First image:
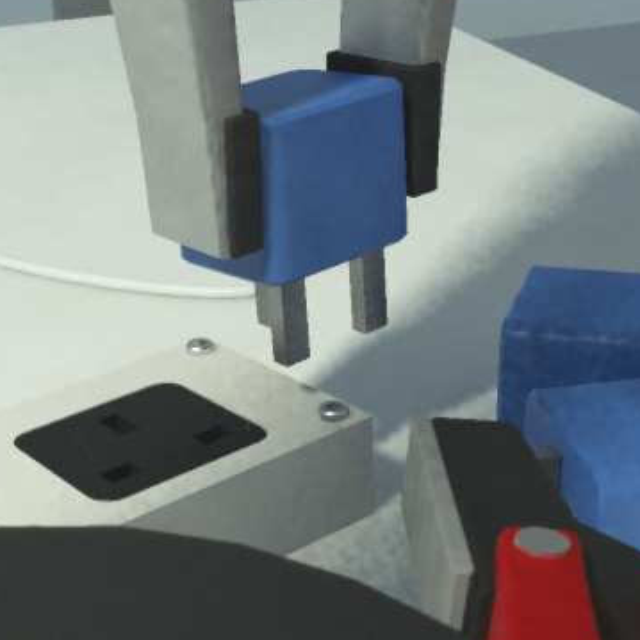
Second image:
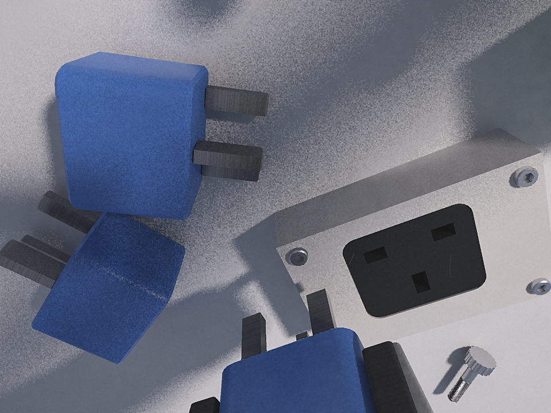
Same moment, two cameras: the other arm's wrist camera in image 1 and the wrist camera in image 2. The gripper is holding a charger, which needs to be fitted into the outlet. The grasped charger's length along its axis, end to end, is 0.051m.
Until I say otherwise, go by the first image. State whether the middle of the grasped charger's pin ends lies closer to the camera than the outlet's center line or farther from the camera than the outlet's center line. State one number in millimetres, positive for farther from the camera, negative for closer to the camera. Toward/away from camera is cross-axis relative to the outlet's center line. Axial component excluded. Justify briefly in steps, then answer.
The first image: leading end at (300, 334), outlet at (139, 436)
The second image: leading end at (297, 325), outlet at (416, 266)
Let g be the gap along the axis, d the offset away from the first image's camera, and s the offset to the right in the first image
s ≈ 34.0 mm
In the first image it looks 18.4 mm out along the axis: 0.89 g + 0.46 d - 0.03 s = 18.4
In the second image it looks -42.3 mm across the axis (right is positive): -0.71 d - 0.71 s = -42.3
Solving: g = 8.6 mm, d = 25.6 mm
Answer: 25.6
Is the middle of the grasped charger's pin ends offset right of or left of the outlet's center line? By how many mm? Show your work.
Leading end at (300, 334), outlet at (139, 436)
Gap along the axis ≈ 8.7 mm
Pushed straight in, it lands at (301, 371)
Its miss has a component of 165.2 px right
Scale that way ≈ 4.85 px/mm
Offset = 165.2 / 4.85 = 34.1 mm
Answer: Right, 34.1 mm
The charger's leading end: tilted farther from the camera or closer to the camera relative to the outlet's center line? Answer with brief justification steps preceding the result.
Leading end at (300, 334)
50 mm back along its center line: (282, 97)
If it were straight, that would be at (294, 98)
The difference has a component of 2.1 px farther from the camera
At about 1.26 px/mm, that's 2.1 / 1.26 = 1.7 mm
Its back end leans asin(1.7 / 50) = 2° that way, so its leading end points closer to the camera
Answer: Closer
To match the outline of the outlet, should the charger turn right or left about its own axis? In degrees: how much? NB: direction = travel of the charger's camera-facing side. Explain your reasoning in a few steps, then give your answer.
Across its leading end, its midline runs from (249, 355) to (349, 314)
Matched to the outlet, that would run from (248, 354) to (350, 315)
So it's rolled about 2° right
Answer: Left, 2 deg
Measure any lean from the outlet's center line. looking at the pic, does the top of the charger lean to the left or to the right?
left
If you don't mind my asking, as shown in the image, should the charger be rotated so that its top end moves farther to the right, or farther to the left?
Its top end should move 2° farther to the right.
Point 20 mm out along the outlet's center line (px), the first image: (131, 344)
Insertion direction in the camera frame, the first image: [0.08, 0.89, 0.45]
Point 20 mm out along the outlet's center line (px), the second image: (439, 309)
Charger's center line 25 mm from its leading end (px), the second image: (306, 397)
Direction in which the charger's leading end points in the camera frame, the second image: [-0.05, -0.50, 0.86]
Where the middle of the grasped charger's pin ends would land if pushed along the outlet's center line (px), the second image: (295, 306)
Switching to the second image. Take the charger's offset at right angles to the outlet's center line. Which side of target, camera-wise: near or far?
Far.
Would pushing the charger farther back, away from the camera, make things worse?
Yes
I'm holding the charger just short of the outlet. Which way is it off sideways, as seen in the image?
Left.
